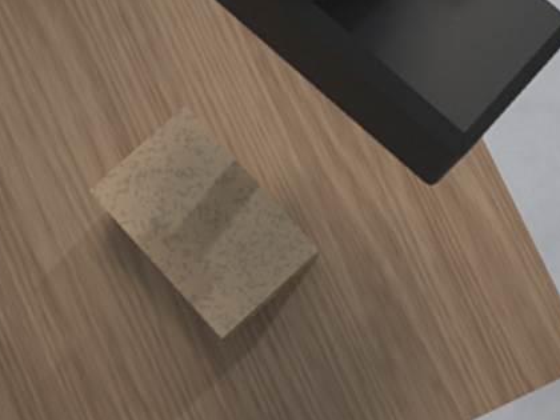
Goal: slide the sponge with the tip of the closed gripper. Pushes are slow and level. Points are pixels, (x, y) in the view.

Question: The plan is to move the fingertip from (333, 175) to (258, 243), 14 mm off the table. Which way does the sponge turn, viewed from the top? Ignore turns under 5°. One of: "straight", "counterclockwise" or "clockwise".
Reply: clockwise
